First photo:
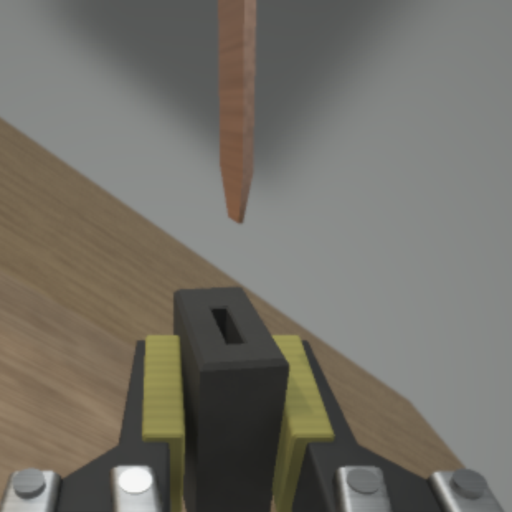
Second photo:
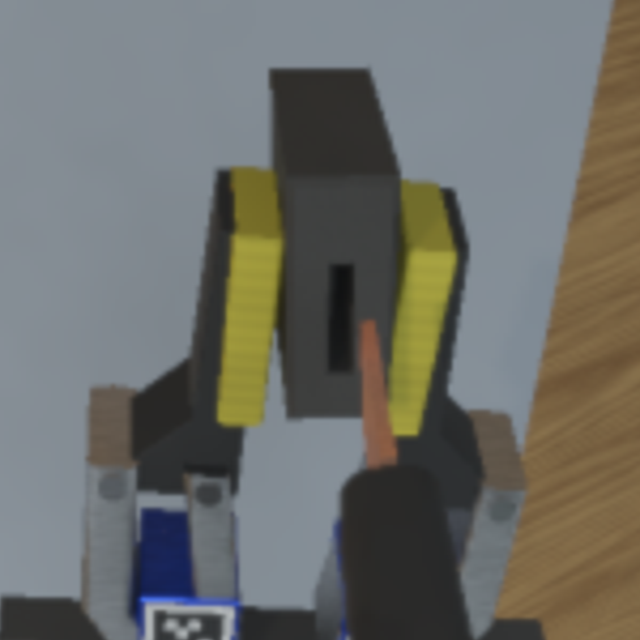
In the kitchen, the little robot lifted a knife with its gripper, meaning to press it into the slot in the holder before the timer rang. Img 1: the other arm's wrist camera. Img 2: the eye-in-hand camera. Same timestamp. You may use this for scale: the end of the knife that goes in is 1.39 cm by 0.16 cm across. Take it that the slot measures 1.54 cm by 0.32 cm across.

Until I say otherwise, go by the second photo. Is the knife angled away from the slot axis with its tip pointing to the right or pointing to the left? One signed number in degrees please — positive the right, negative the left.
1
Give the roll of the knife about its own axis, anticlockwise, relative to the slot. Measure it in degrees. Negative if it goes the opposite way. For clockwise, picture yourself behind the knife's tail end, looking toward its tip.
3
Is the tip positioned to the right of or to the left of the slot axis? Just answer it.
right
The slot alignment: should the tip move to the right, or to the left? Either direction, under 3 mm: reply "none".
none
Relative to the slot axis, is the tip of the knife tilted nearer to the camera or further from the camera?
further
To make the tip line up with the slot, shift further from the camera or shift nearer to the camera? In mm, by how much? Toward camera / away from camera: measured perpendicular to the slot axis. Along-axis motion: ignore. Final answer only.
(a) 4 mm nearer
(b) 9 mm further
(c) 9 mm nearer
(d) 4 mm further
d
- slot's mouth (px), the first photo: (226, 323)
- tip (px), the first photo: (235, 220)
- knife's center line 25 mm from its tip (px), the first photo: (235, 46)
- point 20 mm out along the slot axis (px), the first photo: (233, 210)
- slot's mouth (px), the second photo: (341, 321)
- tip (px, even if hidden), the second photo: (364, 352)
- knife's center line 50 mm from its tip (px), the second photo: (393, 547)
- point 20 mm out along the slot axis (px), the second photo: (354, 392)
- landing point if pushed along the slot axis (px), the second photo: (352, 292)
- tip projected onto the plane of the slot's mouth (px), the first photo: (229, 314)
